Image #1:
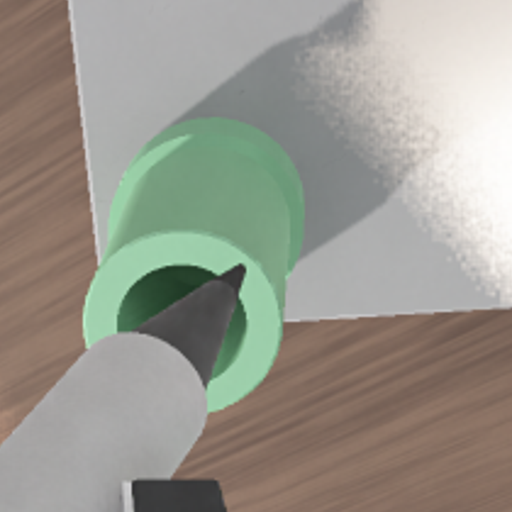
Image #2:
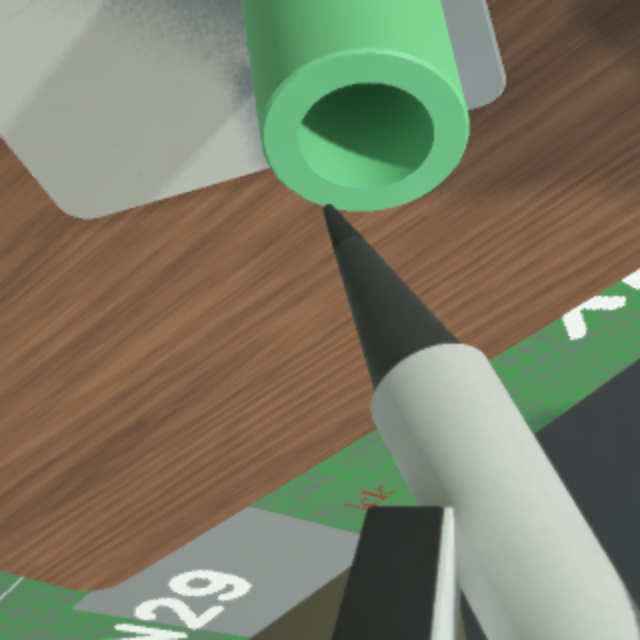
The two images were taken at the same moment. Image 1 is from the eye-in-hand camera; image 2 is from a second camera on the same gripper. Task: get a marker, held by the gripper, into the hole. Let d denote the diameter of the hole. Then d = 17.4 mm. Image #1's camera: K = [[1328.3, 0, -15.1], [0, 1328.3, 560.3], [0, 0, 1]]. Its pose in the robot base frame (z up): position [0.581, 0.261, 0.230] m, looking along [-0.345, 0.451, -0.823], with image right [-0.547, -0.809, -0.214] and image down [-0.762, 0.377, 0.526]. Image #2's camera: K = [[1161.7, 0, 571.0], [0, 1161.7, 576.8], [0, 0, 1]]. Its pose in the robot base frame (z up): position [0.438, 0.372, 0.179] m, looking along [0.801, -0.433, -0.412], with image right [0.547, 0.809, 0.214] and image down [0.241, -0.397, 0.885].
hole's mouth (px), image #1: x=181, y=326
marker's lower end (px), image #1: x=240, y=269
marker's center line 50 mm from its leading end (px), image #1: x=86, y=464
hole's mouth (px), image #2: x=367, y=138
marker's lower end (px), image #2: x=328, y=208
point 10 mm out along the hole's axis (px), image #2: x=378, y=196
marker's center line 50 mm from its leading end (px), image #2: x=481, y=481
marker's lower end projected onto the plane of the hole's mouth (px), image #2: x=326, y=198
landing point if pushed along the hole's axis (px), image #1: x=241, y=264
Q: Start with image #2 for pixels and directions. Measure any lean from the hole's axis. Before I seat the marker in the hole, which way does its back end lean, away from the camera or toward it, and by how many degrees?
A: Toward the camera, by 5.7 degrees.
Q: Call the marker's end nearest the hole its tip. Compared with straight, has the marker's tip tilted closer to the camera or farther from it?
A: Farther from the camera.
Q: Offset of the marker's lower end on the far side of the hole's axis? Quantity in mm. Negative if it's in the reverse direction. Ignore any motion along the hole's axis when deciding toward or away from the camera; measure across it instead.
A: 9.5
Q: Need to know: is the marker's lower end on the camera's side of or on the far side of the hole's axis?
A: far side
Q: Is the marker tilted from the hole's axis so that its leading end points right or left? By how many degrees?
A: left, 14.1°
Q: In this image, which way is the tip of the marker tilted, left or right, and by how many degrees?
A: Left, 14.1 degrees
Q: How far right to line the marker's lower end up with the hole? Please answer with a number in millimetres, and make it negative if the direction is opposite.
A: 6.7
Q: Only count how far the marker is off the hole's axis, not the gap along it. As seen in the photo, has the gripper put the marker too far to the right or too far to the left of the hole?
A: It has put it too far to the left.
